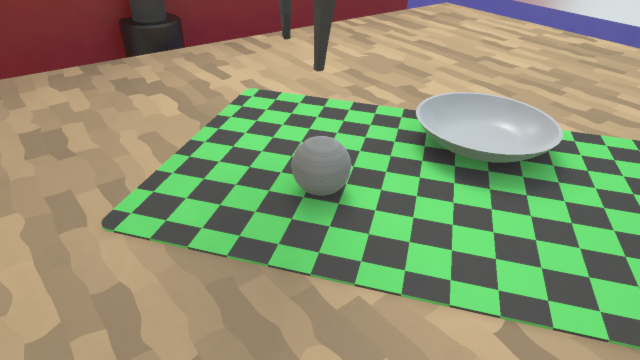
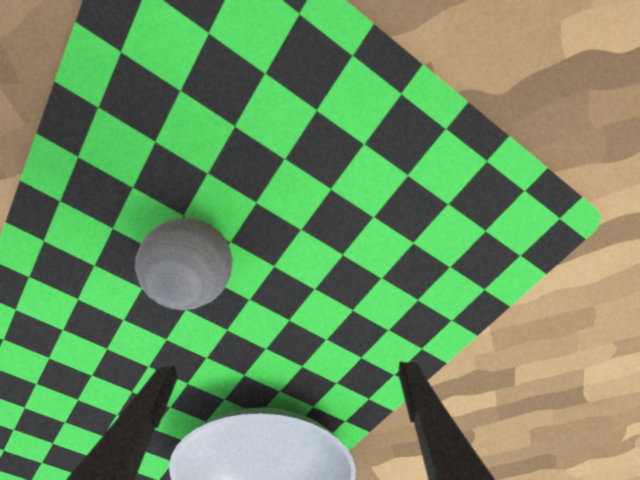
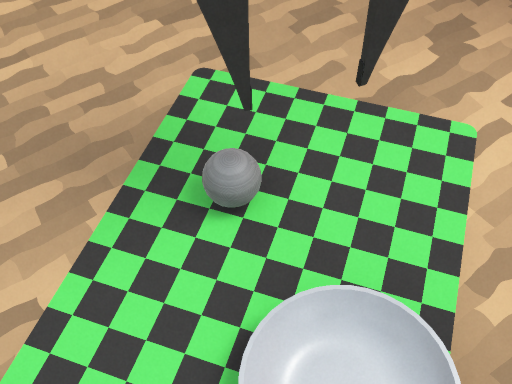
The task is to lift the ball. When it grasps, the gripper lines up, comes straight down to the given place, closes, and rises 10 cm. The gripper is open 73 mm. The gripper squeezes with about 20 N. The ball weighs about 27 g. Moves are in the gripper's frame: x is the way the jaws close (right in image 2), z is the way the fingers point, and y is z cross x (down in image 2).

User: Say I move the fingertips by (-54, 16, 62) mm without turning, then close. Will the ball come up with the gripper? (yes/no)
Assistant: no

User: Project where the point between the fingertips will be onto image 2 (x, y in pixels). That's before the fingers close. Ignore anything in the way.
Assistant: (187, 298)

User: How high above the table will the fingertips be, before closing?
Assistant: 27 mm
